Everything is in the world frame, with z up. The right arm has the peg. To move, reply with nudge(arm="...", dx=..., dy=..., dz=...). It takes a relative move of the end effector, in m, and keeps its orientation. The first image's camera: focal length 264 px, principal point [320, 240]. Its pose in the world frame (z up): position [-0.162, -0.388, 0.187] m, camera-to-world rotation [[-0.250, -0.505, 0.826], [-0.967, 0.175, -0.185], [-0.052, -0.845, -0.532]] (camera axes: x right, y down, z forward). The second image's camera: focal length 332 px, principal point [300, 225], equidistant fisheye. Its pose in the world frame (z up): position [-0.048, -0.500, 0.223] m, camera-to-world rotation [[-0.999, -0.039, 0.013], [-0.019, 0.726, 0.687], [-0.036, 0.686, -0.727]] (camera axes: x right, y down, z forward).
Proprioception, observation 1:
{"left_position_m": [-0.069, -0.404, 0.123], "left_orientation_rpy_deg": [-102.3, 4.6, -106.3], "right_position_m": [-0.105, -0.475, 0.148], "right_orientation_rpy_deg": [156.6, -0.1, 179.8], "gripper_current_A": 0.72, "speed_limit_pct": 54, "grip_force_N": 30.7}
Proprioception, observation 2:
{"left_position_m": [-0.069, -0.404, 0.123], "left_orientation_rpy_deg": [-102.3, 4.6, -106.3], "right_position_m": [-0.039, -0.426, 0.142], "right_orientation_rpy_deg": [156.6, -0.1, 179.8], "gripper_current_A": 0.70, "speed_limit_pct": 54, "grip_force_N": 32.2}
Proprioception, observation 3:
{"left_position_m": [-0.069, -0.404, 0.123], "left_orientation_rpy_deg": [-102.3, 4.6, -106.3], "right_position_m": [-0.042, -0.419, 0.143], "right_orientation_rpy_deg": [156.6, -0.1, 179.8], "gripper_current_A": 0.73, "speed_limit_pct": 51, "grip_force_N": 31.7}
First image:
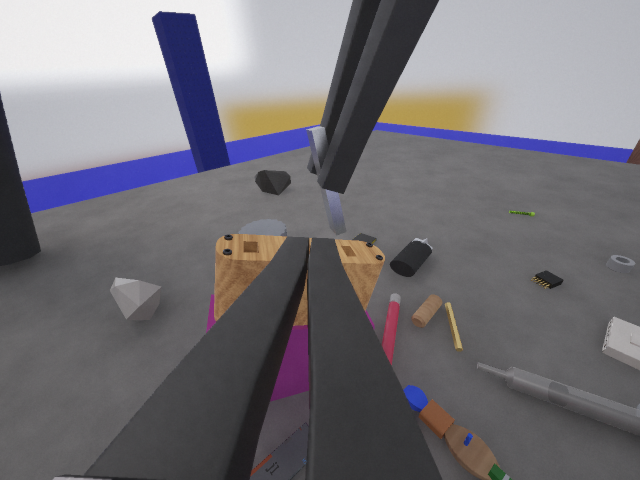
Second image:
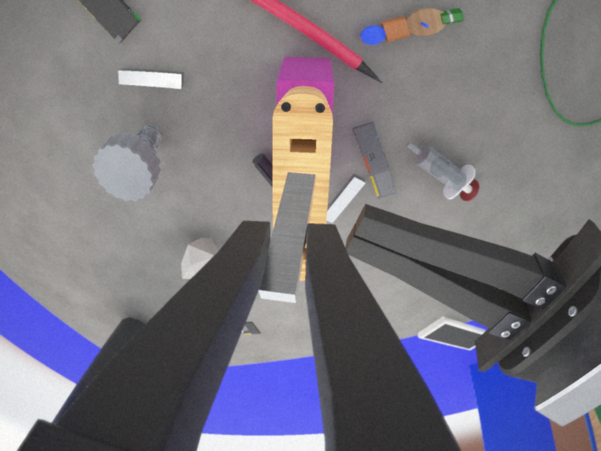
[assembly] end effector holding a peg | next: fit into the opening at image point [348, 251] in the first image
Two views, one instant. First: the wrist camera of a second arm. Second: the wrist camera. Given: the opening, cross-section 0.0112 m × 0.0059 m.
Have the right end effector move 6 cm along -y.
nudge(arm="right", dx=0.000, dy=-0.060, dz=0.000)
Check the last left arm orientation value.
[-102.3, 4.6, -106.3]
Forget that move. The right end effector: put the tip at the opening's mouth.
nudge(arm="right", dx=0.000, dy=-0.006, dz=-0.015)
